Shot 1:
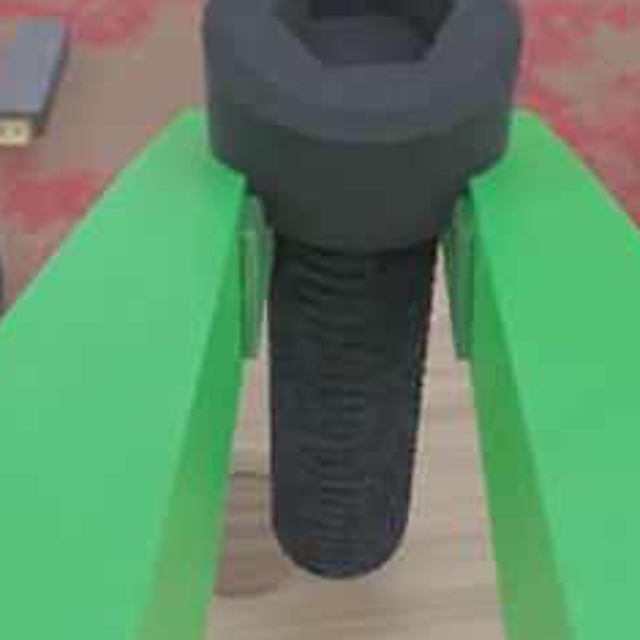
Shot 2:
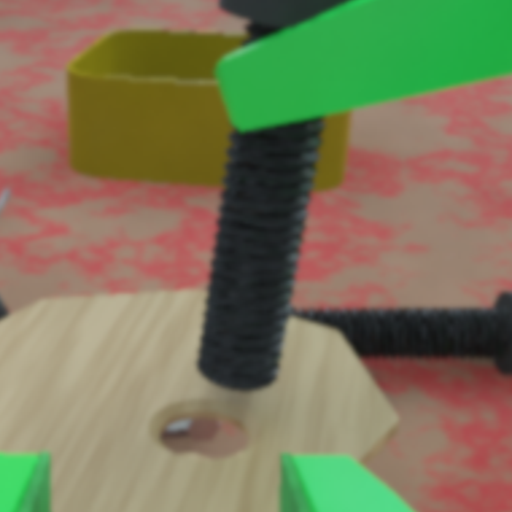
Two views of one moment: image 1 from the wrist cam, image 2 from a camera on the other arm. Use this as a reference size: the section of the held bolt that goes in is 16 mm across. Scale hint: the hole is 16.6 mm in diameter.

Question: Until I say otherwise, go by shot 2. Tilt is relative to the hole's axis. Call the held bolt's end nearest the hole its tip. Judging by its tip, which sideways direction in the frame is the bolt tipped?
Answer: Left
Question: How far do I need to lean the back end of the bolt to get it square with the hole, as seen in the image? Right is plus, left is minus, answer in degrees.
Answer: -5.6°
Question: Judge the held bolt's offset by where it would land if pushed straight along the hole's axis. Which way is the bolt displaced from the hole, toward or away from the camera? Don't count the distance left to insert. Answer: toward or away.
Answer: away
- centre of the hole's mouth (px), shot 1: (240, 525)
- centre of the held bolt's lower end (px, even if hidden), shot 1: (339, 515)
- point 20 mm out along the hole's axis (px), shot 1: (232, 419)
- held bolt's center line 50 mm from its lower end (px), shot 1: (352, 242)
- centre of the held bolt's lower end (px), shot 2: (236, 371)
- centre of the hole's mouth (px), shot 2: (204, 427)
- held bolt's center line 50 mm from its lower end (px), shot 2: (279, 108)
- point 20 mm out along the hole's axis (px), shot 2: (207, 329)
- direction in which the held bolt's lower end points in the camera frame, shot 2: [-0.11, 0.88, 0.47]
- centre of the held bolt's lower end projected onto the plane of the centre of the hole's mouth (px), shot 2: (235, 399)
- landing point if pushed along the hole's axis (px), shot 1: (339, 545)
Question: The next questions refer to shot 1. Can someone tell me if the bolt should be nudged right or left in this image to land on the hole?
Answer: It should be nudged left.
